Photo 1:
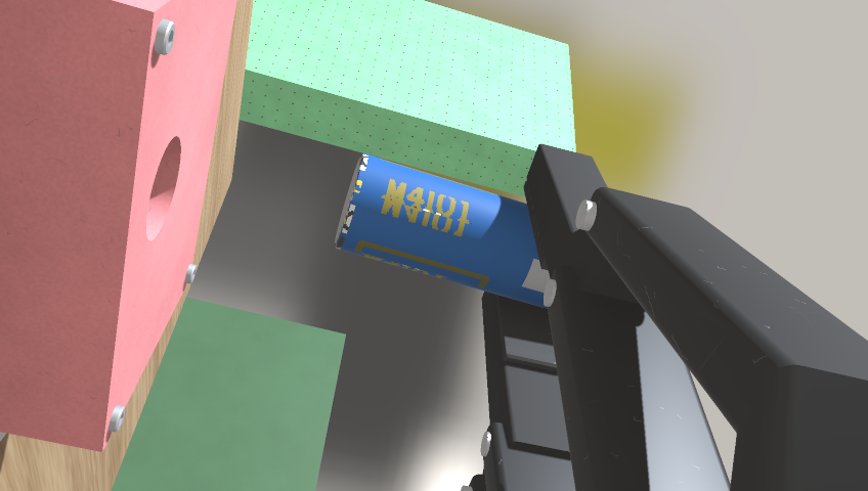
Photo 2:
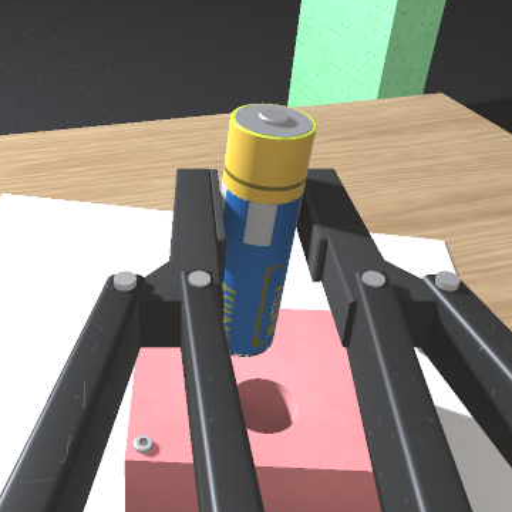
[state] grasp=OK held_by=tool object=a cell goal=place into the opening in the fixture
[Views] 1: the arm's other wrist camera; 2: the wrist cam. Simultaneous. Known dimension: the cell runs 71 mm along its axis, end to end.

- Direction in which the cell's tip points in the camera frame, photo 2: [-0.07, 0.85, 0.52]
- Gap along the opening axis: 38.8 mm
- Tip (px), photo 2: x=238, y=332

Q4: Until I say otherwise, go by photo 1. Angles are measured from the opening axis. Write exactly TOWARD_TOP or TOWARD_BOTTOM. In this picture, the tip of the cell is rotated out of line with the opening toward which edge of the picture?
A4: TOWARD_TOP

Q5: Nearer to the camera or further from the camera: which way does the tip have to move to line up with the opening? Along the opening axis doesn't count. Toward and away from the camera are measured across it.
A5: Further

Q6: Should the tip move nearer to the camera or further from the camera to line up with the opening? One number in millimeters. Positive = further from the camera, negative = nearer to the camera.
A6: +11.6
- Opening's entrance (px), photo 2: x=263, y=404
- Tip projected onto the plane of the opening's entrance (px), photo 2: x=228, y=419
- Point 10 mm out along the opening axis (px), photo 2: x=266, y=384
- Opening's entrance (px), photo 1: x=164, y=188
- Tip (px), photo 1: x=347, y=200

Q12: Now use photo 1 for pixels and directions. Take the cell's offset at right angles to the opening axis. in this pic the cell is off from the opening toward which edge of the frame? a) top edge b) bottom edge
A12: a

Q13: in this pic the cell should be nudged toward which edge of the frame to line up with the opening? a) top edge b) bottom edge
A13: b
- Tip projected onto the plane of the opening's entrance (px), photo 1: x=161, y=151
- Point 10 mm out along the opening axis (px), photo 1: x=210, y=200
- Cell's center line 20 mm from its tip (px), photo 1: x=436, y=226
